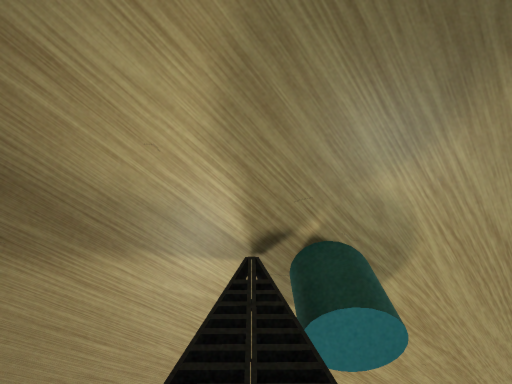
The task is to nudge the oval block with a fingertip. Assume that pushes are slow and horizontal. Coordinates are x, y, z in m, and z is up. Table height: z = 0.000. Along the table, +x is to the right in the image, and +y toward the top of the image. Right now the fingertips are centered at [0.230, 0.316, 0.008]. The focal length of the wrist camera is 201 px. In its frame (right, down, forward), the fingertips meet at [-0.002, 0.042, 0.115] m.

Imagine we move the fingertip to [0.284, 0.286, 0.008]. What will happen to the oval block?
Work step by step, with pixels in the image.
The push goes from [251, 265] to [333, 294].
In the image, it goes mostly right.
The center of mass is at [341, 308]. Projected to the push's height, it's at [335, 291].
The push's line passes through the center of mass.
Pushing right, through the center of mass, slides it with almost no turn.
Answer: It slides along with almost no turn.
